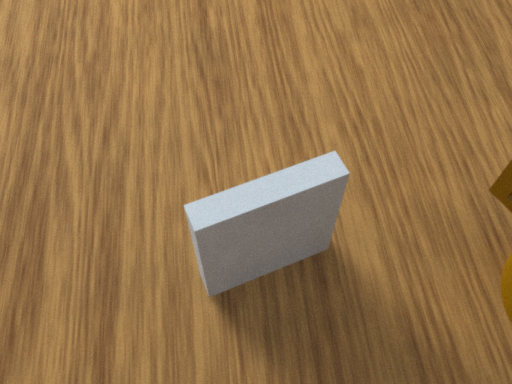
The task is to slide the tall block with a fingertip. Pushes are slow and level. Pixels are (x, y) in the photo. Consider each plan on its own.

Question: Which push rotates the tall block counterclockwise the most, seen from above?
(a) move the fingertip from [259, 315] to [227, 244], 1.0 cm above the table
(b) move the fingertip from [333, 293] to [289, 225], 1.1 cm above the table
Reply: (b)

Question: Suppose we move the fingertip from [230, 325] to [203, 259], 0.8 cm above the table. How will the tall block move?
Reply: It slides, and turns clockwise by about 30° (seen from above).
